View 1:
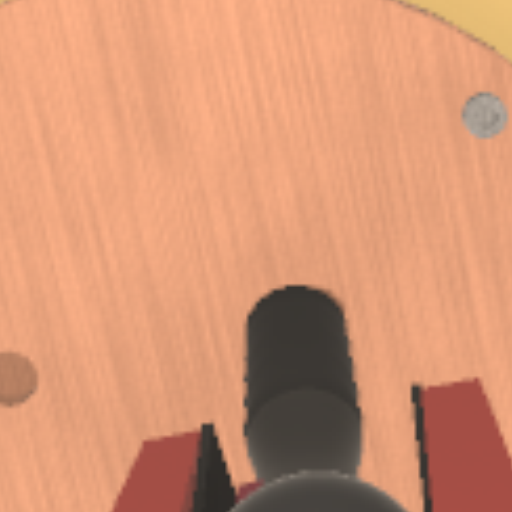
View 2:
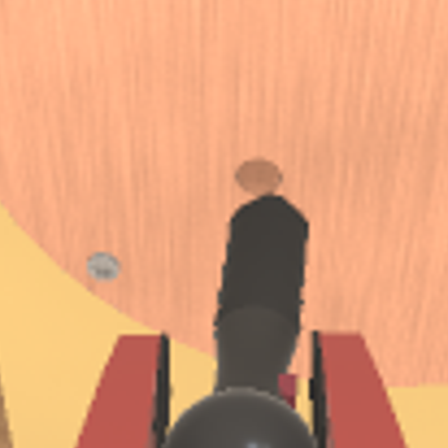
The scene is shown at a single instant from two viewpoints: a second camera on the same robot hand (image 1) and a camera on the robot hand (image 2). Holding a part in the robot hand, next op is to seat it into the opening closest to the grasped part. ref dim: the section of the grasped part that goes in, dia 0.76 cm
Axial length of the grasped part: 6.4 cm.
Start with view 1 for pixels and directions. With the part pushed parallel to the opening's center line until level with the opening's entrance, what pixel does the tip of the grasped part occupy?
(293, 300)
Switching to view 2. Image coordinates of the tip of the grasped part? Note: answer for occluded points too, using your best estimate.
(271, 211)
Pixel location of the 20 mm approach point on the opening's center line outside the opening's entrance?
(248, 261)
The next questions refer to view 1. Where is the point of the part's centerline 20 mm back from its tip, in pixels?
(301, 391)
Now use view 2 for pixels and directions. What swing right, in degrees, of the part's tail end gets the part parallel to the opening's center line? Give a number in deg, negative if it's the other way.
0
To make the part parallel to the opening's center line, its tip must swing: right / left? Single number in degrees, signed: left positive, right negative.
0
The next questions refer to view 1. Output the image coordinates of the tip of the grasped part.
(294, 315)
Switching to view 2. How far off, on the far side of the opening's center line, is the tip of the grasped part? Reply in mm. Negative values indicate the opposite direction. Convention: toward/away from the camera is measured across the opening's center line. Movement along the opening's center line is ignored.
2.5
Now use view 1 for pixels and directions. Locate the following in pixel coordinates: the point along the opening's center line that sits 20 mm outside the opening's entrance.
(322, 378)
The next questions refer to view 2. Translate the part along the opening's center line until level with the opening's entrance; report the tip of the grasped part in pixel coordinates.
(273, 190)
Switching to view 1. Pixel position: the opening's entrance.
(316, 314)
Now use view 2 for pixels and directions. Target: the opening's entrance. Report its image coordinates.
(258, 177)
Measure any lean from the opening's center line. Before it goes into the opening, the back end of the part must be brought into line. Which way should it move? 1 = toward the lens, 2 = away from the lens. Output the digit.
2
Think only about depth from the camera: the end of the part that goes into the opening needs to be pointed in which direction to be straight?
Toward the camera
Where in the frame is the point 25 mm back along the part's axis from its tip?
(259, 313)
